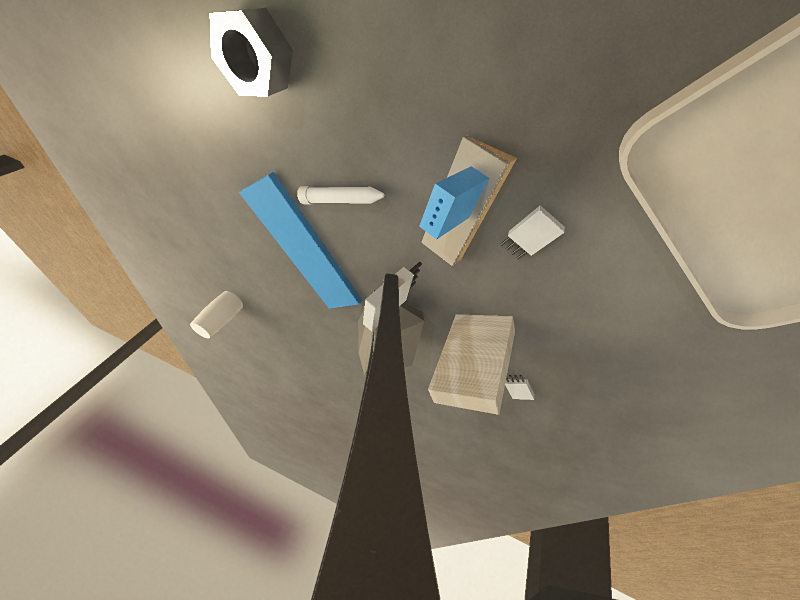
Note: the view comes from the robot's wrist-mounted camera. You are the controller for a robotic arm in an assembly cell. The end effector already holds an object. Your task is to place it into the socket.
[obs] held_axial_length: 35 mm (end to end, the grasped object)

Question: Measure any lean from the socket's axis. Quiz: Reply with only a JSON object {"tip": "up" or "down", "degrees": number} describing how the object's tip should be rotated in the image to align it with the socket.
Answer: {"tip": "down", "degrees": 5.1}
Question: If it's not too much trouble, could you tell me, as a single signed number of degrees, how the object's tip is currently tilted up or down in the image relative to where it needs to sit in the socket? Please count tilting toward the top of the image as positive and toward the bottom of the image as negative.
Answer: +5.1°
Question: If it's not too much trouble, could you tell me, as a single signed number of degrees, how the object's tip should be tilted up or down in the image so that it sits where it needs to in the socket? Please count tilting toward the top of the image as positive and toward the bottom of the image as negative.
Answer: -5.1°
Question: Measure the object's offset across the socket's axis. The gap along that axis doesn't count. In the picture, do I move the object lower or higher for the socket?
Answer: Move it higher in the picture.
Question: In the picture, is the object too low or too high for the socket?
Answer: It's too low in the picture.
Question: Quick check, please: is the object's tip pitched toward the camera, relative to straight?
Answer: Yes
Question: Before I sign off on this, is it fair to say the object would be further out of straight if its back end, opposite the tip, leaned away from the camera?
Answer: Yes
